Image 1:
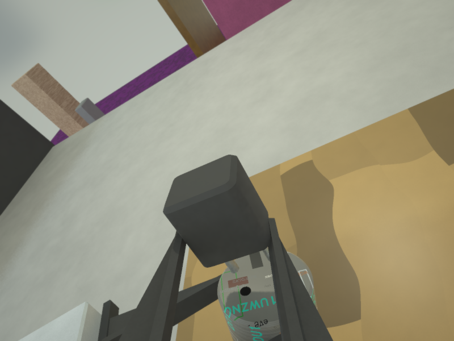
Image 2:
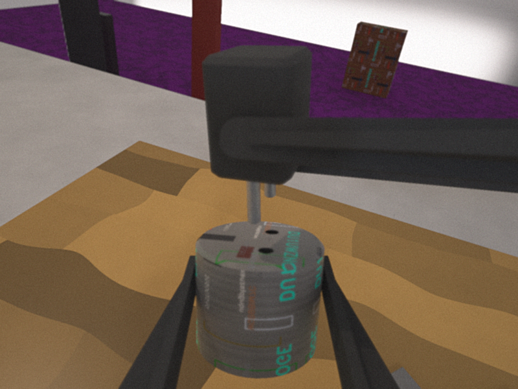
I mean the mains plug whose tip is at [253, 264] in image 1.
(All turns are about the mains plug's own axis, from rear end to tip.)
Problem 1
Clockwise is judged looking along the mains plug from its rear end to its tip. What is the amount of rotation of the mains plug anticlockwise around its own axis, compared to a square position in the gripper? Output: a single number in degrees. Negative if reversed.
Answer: -3

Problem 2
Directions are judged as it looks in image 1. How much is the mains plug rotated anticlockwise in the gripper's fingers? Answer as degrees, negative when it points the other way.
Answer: -3
